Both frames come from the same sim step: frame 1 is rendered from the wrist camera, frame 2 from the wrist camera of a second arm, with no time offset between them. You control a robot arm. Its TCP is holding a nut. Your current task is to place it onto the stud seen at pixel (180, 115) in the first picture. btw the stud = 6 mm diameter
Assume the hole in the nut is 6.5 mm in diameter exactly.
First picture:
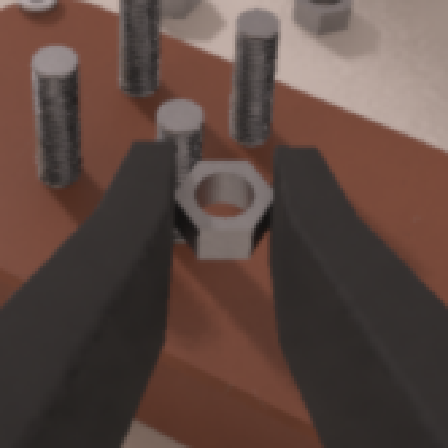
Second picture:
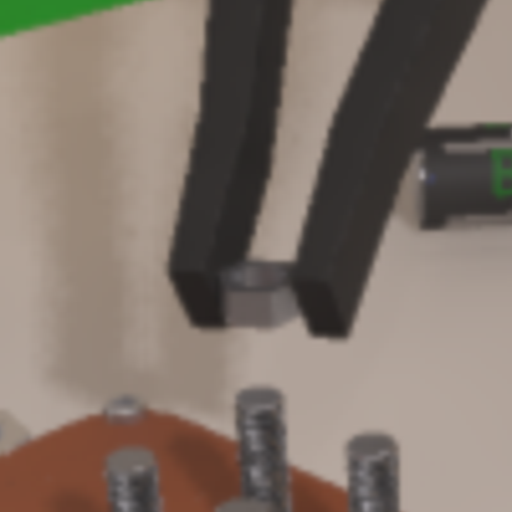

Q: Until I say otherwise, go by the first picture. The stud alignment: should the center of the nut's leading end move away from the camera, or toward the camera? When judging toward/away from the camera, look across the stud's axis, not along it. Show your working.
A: The first picture: lower end at (222, 225), stud at (180, 115)
The second picture: lower end at (262, 313), stud at (258, 396)
Let g be the gap along the axis, d the offset away from the first picture's camera, and s the offset to the right in the first picture
s ≈ 5.5 mm
In the first picture it looks -12.0 mm out along the axis: 0.69 g + 0.72 d - 0.02 s = -12.0
In the second picture it looks 10.2 mm out along the axis: 0.89 g - 0.42 d + 0.15 s = 10.2
Solving: g = 1.9 mm, d = -18.3 mm
=> away
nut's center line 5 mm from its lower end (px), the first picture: (224, 195)
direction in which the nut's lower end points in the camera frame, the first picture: [-0.07, 0.79, 0.61]
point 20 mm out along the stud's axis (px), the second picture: (247, 238)
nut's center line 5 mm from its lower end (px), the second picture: (259, 276)
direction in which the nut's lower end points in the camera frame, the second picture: [0.05, 0.82, 0.57]
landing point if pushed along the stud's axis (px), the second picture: (263, 326)
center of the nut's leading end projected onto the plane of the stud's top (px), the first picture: (221, 236)

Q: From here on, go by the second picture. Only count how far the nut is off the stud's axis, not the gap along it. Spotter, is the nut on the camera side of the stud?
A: No

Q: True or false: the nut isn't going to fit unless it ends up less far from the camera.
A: True

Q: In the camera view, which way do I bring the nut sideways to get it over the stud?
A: To the left

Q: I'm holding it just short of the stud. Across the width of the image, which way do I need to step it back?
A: To the left.
